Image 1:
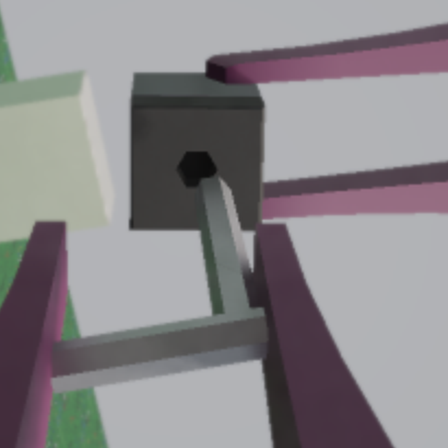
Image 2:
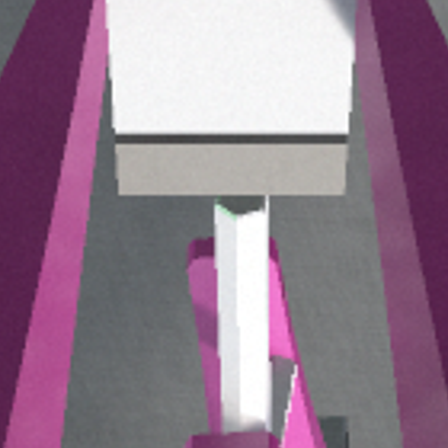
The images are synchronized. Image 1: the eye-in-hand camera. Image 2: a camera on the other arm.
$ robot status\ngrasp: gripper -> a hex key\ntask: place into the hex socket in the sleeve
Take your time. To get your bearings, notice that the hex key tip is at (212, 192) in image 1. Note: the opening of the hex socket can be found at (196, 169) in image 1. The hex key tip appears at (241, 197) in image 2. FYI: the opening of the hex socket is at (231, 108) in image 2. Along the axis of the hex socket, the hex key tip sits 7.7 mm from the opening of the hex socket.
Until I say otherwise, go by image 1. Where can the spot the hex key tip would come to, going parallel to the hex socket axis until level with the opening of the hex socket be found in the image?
(209, 175)
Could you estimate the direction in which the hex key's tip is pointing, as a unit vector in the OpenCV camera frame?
[-0.03, -0.28, 0.96]
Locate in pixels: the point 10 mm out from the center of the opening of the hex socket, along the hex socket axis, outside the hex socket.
(199, 191)
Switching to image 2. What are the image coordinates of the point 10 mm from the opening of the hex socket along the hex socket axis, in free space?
(231, 199)
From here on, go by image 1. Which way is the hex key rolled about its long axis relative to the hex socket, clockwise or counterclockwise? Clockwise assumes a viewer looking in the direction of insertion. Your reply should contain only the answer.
Counterclockwise
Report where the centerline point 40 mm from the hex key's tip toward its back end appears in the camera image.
(239, 324)
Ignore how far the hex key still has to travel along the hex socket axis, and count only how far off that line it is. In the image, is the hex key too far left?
No
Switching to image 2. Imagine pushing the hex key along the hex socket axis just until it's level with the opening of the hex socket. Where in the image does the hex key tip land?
(241, 125)
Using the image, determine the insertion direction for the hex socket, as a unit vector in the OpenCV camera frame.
[0.00, -0.72, -0.69]
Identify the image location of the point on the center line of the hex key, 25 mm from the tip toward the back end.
(245, 399)
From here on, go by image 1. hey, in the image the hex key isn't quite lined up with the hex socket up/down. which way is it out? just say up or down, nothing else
down
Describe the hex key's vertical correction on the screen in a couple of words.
Move it up
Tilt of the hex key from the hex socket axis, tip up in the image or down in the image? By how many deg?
Up, 1°
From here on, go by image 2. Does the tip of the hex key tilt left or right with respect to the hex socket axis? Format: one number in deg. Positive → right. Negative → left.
-1
